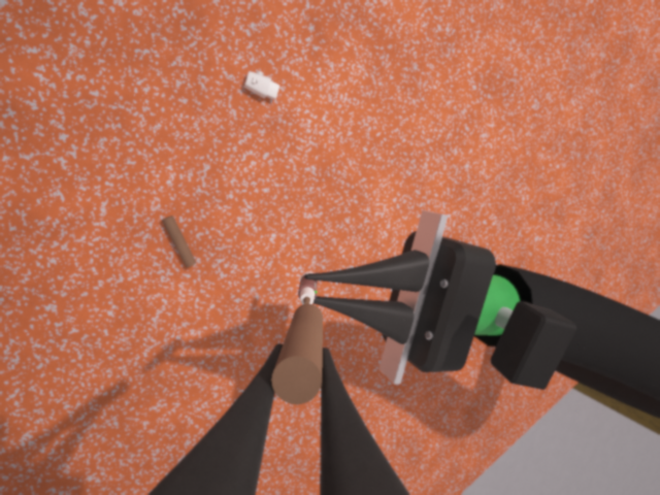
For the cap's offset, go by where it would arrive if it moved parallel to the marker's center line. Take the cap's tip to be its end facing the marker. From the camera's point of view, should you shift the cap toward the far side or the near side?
The far side

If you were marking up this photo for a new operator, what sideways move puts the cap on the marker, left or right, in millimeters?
Left, 1.2 mm

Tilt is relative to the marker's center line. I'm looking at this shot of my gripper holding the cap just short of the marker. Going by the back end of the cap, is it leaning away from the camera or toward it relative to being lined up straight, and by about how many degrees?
Toward the camera, 5°

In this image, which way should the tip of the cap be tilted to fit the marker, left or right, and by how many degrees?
Left, 2 degrees

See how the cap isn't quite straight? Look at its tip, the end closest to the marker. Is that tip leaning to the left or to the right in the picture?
Right
